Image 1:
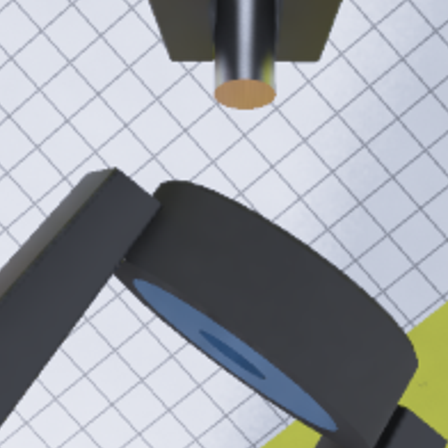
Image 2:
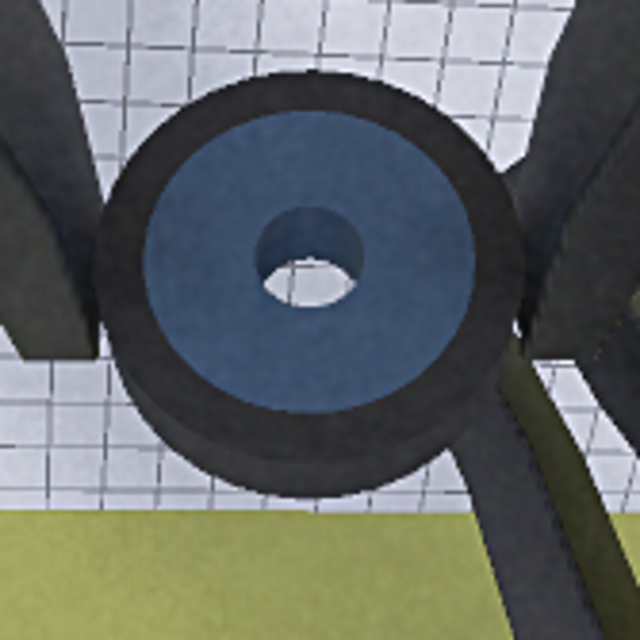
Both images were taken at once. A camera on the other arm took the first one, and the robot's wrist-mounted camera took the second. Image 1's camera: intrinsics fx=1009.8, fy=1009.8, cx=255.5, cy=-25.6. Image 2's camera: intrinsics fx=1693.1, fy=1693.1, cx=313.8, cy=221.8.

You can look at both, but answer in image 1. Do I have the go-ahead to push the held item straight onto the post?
No. Tilt the held item's back end 34 degrees right and 6 degrees to the near side, pivoting on its leading end. Shift the held item 5 mm left and 2 mm to the far side. Then guide it straight on.

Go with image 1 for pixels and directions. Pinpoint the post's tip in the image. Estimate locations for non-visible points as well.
[244, 94]

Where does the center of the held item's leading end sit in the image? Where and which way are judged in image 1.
[285, 272]

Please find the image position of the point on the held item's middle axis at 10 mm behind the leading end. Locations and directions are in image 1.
[241, 340]

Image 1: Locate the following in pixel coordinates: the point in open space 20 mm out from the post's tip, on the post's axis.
[244, 226]

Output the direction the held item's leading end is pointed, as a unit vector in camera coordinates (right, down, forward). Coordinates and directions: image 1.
[0.56, -0.72, 0.41]

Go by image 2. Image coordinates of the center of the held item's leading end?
[309, 306]

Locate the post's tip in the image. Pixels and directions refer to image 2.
[443, 261]

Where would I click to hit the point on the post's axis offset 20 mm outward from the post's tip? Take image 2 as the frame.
[368, 257]

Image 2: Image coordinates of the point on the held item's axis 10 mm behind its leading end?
[309, 264]

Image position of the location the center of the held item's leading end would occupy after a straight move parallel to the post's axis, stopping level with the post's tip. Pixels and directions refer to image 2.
[418, 305]

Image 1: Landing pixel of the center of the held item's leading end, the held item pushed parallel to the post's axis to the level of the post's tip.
[281, 87]
